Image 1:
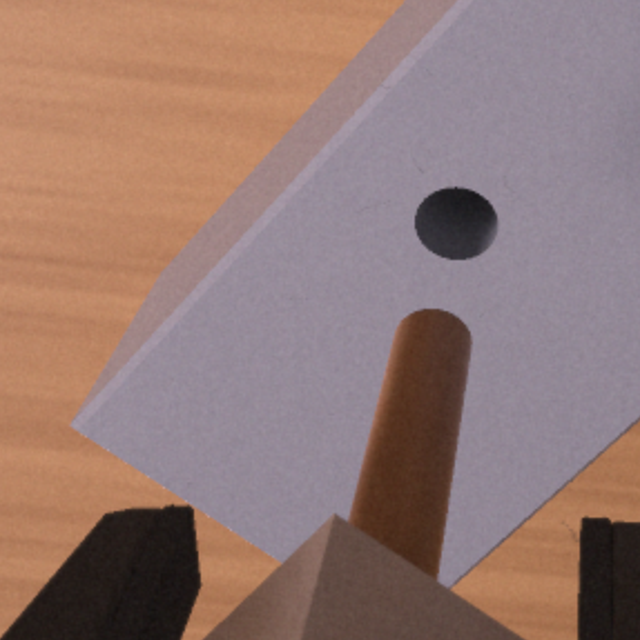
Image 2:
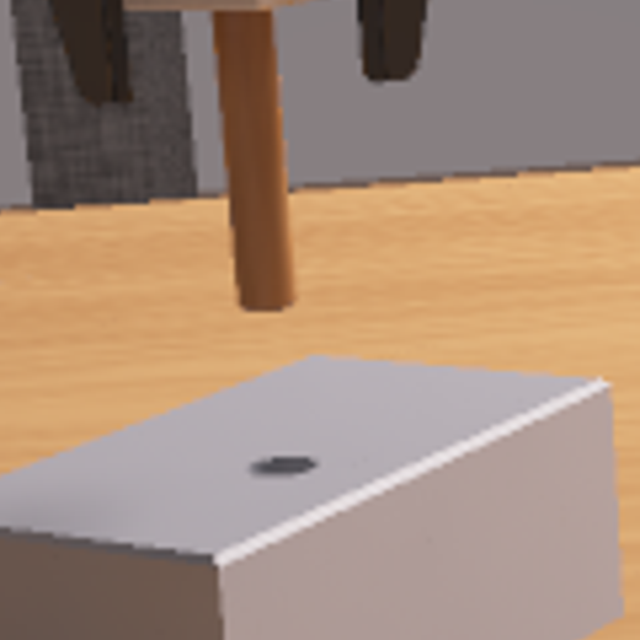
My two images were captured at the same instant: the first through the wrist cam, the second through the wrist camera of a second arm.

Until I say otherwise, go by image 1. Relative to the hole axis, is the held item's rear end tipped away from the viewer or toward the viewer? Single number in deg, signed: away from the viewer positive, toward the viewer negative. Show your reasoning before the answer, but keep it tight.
If it were straight, the held item would be seen about 37° from end-on
It's seen about 37° from end-on
Its rear end leans 37 - 37 = 0°
So: 0
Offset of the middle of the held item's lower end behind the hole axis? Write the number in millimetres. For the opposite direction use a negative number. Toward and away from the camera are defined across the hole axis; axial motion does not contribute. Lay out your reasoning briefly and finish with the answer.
Image 1: tip at x=433, y=337, hole at x=456, y=224
Image 2: tip at x=268, y=307, hole at x=281, y=466
Let g be the gap along the axis, d the offset away from image 1's camera, and s the offset to the right in image 1
s ≈ 0.0 mm
In image 1 it looks 9.5 mm out along the axis: 0.52 g + 0.85 d = 9.5
In image 2 it looks 17.2 mm out along the axis: 0.97 g + 0.25 d + 0.03 s = 17.2
Solving: g = 17.6 mm, d = 0.4 mm
So: +0.4
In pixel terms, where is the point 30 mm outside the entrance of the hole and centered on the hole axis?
x=414, y=436
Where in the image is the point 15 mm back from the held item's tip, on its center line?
x=408, y=465
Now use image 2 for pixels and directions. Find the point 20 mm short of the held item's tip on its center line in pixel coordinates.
x=251, y=121
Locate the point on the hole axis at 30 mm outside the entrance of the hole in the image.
x=257, y=194
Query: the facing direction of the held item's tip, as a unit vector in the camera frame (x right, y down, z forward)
[0.07, 0.96, 0.28]
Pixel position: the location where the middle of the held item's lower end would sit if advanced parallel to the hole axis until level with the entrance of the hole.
x=281, y=466
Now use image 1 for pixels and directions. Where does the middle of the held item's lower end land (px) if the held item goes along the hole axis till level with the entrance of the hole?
x=455, y=226
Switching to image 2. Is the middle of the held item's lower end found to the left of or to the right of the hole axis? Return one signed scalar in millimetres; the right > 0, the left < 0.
0.0
